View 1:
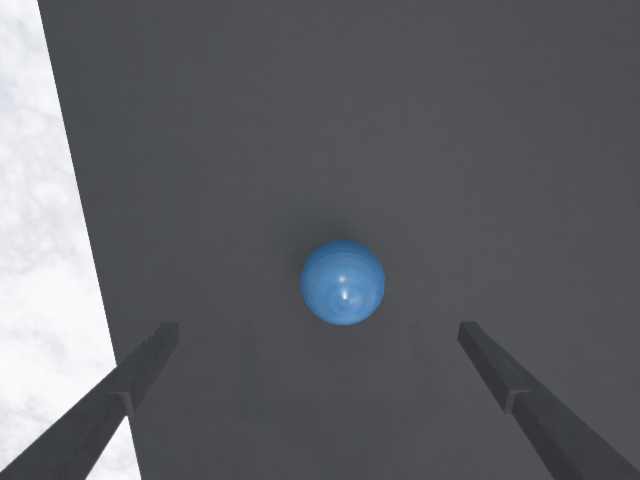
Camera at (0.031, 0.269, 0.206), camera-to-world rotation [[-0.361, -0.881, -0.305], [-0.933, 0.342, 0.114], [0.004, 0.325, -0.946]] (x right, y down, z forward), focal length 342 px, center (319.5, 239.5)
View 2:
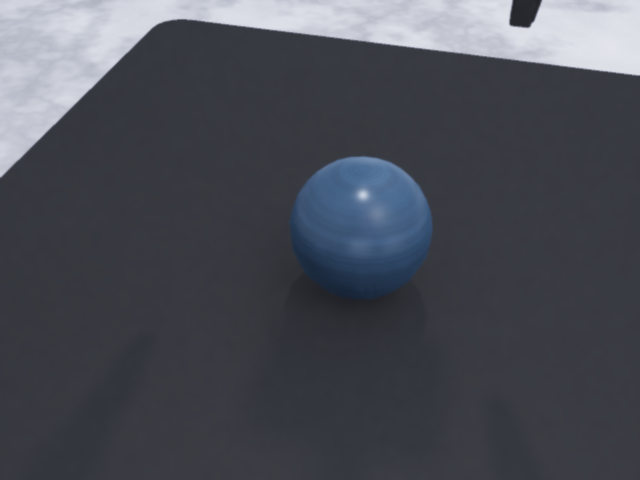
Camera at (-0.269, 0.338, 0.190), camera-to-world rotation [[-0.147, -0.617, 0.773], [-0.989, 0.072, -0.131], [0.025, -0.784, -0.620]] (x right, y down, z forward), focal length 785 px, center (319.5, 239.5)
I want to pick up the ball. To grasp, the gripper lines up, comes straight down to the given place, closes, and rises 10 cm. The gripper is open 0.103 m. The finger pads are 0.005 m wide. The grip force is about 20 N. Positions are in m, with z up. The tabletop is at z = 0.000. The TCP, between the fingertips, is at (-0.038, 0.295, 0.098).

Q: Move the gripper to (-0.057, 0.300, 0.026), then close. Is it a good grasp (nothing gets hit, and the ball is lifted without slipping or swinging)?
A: Yes.

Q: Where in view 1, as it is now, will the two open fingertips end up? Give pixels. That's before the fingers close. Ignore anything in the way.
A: (235, 290) and (410, 289)

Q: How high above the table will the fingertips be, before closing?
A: 0.026 m

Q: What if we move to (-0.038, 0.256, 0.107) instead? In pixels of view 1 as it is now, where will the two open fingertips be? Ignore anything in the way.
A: (272, 311) and (582, 310)

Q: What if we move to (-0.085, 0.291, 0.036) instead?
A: (266, 333) and (443, 332)

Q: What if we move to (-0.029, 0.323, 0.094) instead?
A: (105, 330) and (375, 329)

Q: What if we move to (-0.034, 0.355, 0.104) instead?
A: (24, 384) and (303, 382)

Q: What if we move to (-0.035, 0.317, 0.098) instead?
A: (124, 345) and (399, 344)

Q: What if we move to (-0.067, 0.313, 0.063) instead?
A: (203, 351) and (411, 350)

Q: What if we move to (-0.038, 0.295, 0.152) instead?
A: (83, 477) and (554, 474)
